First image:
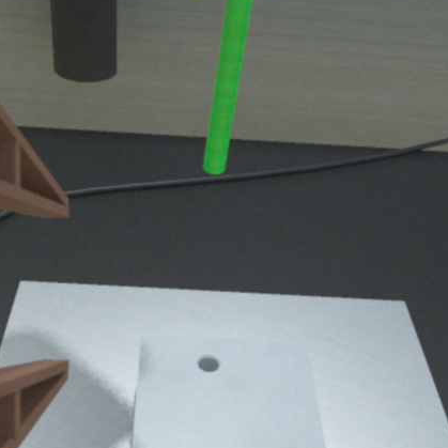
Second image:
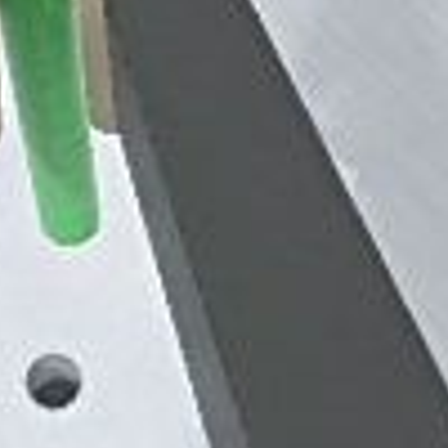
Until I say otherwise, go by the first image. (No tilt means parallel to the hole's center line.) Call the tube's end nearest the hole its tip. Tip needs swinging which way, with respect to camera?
Toward the camera.
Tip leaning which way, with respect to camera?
Away from the camera.
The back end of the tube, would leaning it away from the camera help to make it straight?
Yes
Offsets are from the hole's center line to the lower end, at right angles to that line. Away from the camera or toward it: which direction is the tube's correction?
Away from the camera.
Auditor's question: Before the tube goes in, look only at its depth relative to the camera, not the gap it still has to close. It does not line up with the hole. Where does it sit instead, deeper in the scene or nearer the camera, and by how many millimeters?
Nearer the camera, 3 mm
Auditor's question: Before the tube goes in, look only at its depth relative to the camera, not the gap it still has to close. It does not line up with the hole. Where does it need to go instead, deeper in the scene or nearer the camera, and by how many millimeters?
Deeper in the scene, 3 mm
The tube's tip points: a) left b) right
a
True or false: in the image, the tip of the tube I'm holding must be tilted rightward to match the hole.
True
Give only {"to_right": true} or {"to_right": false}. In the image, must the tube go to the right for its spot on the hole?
{"to_right": true}
